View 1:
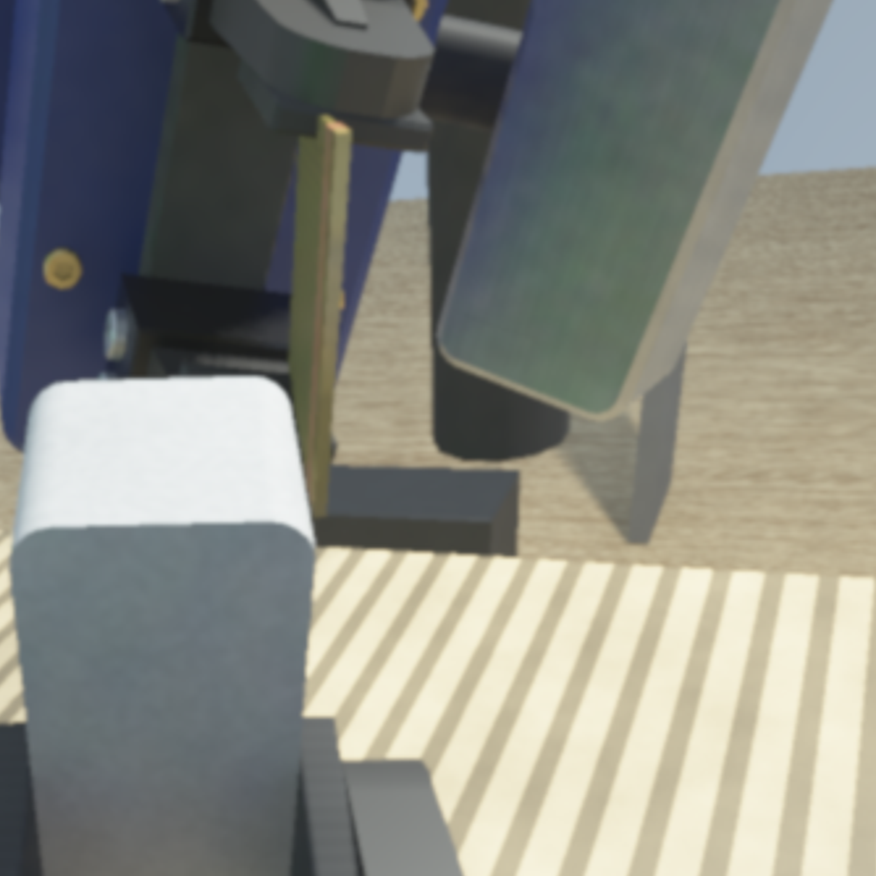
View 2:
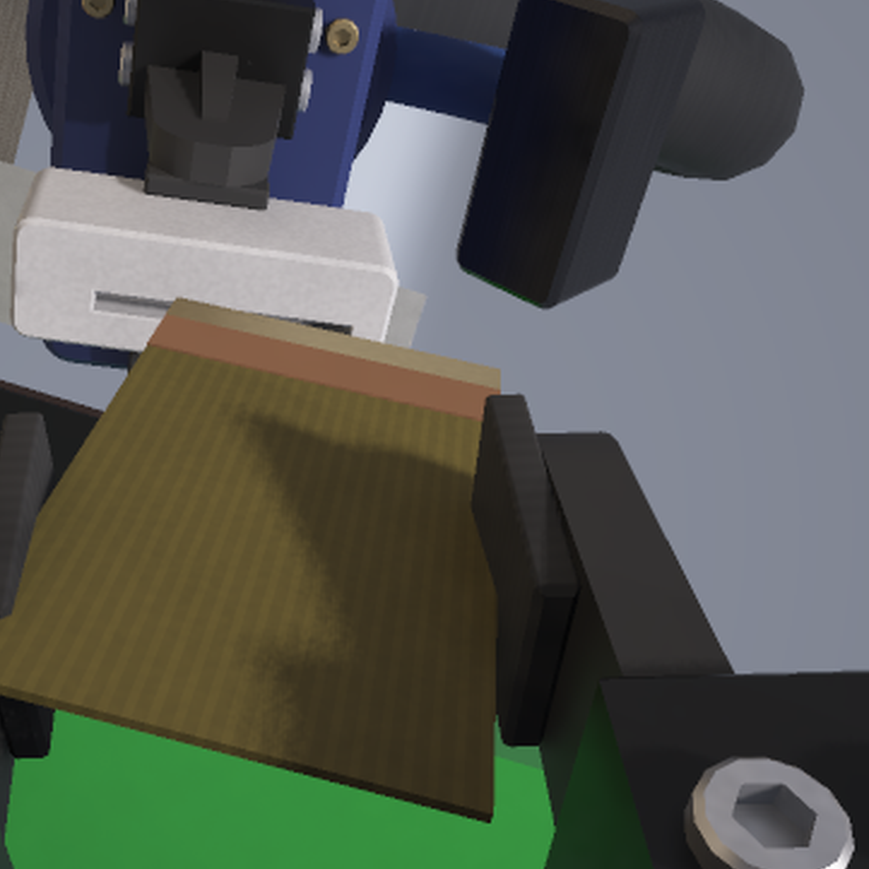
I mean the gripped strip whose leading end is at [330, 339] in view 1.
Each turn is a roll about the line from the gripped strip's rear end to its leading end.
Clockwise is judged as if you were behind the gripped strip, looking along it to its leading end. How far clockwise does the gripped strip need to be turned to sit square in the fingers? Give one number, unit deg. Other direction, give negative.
-11

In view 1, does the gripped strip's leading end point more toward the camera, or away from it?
toward

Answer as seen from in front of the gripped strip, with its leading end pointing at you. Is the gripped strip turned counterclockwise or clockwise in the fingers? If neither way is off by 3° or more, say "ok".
counterclockwise
